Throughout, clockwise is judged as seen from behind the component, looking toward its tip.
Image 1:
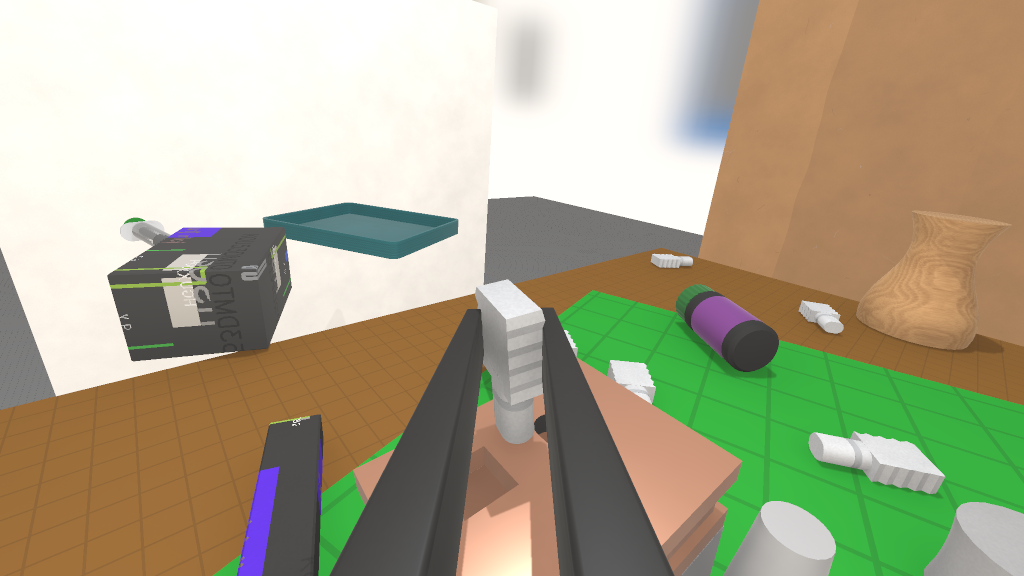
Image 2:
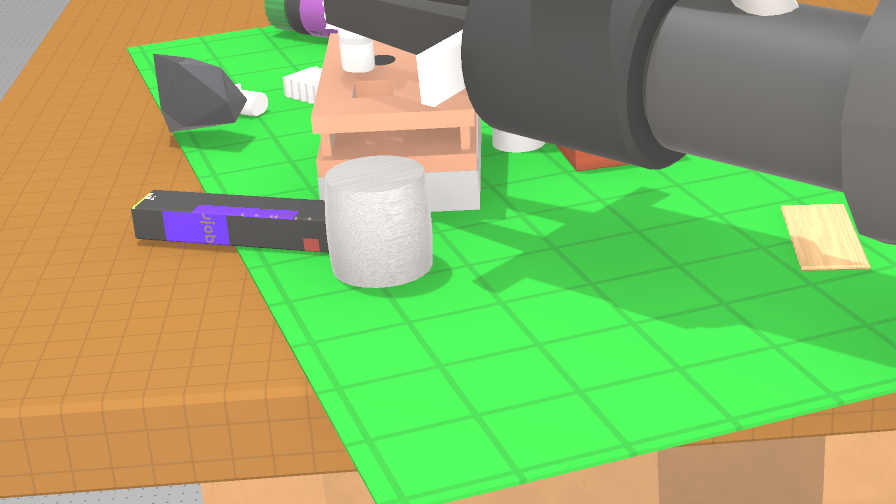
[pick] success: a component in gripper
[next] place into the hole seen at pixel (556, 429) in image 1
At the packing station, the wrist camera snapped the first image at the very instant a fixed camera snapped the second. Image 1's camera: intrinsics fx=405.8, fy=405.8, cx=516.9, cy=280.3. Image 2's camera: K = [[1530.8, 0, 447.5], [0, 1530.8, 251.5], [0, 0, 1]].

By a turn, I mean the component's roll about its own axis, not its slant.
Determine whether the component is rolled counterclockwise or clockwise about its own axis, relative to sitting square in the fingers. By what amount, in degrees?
Counterclockwise, 25°

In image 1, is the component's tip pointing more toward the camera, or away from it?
Away

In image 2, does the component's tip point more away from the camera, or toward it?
Away

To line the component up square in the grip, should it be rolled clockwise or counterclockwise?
Clockwise
